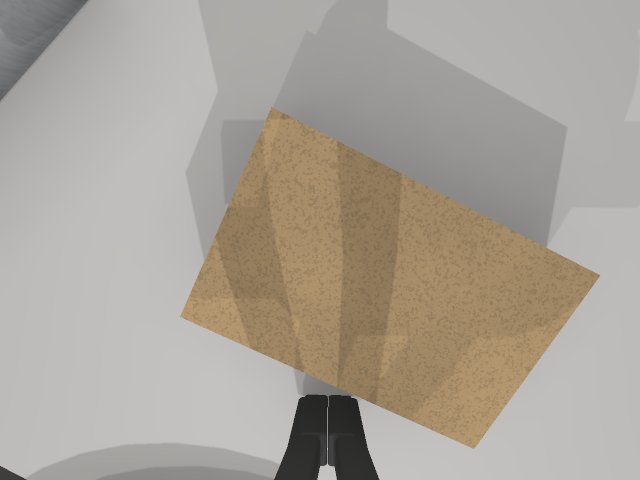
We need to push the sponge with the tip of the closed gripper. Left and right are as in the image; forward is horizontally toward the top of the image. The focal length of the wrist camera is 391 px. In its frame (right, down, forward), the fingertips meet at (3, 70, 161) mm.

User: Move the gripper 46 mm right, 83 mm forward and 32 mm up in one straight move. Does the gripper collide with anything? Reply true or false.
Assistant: true

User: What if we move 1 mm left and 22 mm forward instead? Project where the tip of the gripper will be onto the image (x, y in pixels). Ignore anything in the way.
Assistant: (325, 362)
